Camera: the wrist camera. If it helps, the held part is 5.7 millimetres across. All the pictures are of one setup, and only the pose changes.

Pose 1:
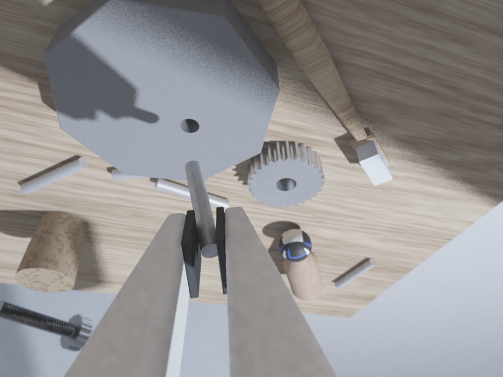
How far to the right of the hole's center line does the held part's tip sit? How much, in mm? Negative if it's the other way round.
2.6
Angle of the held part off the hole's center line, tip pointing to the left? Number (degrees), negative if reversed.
10
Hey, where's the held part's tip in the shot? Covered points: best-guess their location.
[192, 167]
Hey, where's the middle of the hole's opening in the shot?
[189, 126]

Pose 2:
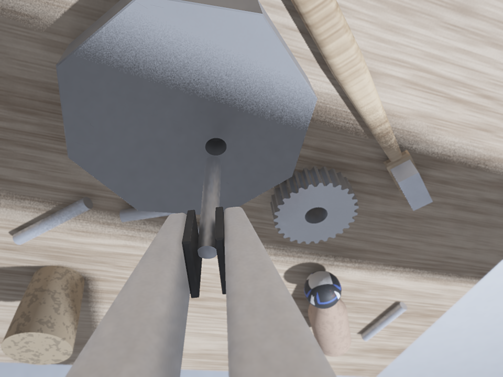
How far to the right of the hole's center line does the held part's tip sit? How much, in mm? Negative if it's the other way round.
-1.2
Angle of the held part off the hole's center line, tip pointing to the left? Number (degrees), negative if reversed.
-4
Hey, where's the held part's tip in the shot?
[213, 162]
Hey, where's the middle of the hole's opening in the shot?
[215, 146]

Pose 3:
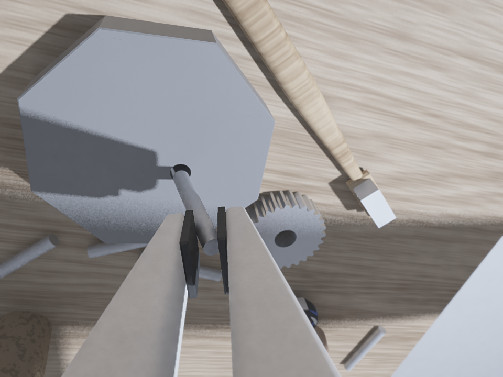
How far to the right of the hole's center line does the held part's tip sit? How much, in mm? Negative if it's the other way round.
0.0
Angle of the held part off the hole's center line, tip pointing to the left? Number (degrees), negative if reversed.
10
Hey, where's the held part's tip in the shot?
[180, 177]
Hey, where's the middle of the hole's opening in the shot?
[180, 172]

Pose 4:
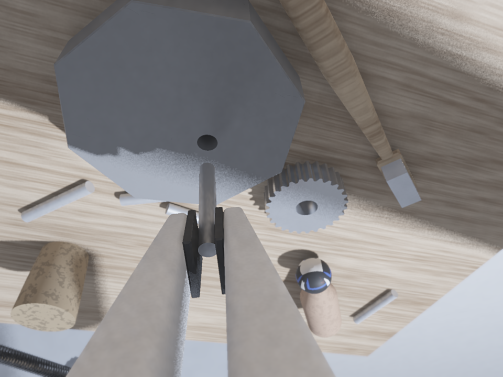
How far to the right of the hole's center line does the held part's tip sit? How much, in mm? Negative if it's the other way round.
0.5
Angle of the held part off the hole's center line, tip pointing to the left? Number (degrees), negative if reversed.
2
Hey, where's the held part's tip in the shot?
[207, 169]
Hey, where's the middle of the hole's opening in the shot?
[207, 142]

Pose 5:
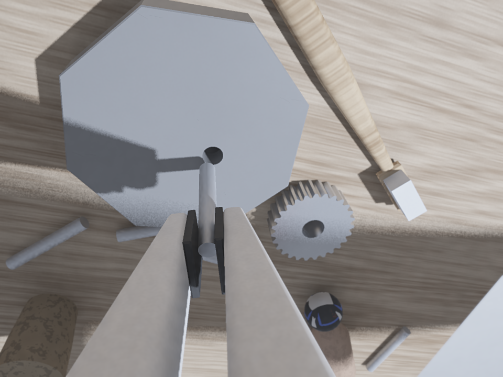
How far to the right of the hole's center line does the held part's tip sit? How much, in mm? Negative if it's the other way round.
-2.5
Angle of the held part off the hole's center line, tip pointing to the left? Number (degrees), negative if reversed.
-2
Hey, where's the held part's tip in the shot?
[207, 169]
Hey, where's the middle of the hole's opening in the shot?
[212, 155]

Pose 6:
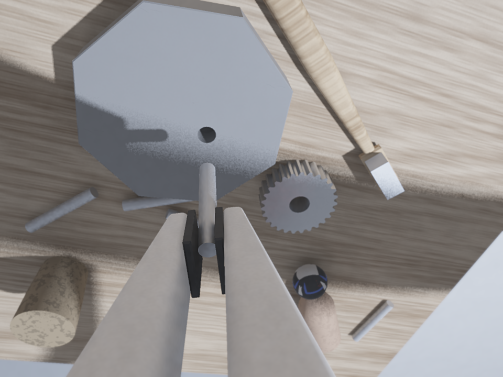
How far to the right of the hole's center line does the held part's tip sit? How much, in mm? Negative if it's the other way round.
0.0
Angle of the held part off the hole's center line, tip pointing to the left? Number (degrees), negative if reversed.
0
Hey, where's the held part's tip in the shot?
[207, 169]
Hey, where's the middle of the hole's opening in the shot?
[206, 134]

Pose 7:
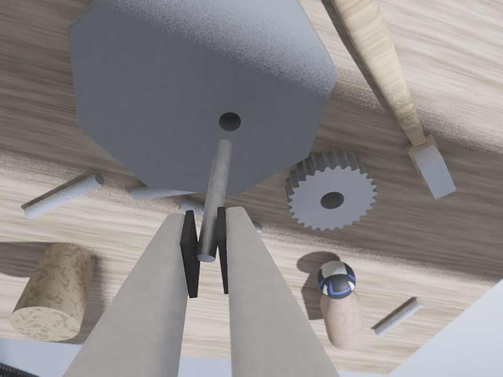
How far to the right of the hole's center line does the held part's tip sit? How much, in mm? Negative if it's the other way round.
-1.9
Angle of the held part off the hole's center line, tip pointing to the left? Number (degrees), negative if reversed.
-7
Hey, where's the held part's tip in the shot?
[224, 144]
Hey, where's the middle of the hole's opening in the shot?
[230, 121]

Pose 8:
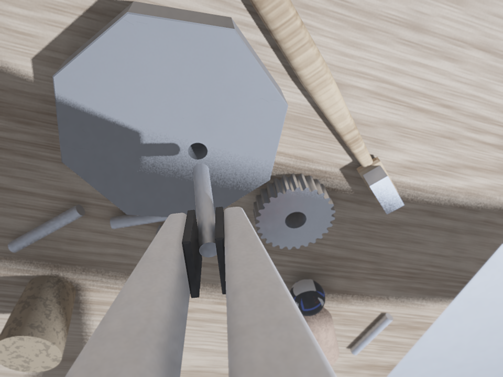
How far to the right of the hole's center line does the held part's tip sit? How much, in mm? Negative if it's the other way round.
1.0
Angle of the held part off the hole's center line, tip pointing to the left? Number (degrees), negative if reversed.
3
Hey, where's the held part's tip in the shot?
[200, 170]
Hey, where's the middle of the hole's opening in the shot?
[197, 151]
